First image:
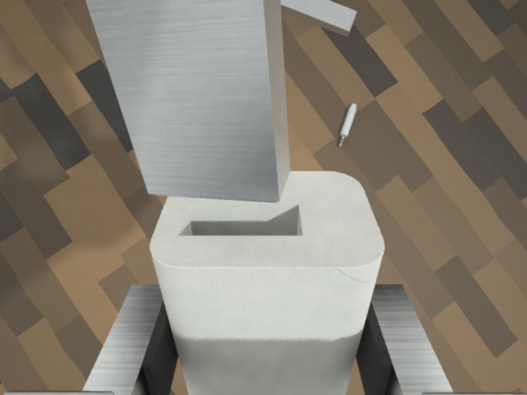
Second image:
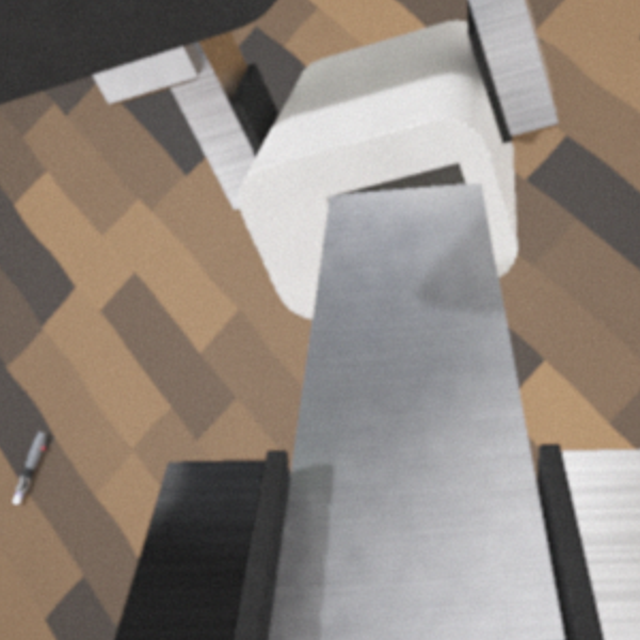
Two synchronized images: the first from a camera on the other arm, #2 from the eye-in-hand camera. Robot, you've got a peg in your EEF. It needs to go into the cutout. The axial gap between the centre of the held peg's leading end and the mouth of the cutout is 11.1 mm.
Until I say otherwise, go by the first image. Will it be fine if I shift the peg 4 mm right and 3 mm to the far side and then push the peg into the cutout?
No. Swing the peg's tail end 5° right and 3° to the near side, pivoting on its tip. Twist it 13° counterclockwise, as seen from its tail end. Then make that move, and slide it straight in.
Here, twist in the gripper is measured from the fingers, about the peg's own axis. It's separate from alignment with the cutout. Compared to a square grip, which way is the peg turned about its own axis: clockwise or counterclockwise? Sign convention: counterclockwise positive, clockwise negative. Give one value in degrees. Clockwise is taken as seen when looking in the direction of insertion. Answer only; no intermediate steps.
4
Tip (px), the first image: (221, 187)
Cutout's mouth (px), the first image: (241, 219)
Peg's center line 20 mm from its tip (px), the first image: (203, 89)
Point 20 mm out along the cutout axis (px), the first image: (237, 140)
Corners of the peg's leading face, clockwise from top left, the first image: (176, 174), (283, 179), (274, 202), (158, 195)
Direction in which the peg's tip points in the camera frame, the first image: [0.09, 0.83, 0.55]
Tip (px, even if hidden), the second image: (407, 213)
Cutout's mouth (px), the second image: (400, 205)
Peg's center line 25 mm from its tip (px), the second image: (409, 291)
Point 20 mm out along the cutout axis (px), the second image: (390, 259)
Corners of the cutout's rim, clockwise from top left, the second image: (324, 197), (459, 161), (476, 213), (345, 246)
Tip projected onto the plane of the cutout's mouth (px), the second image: (412, 185)
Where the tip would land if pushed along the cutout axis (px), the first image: (225, 228)
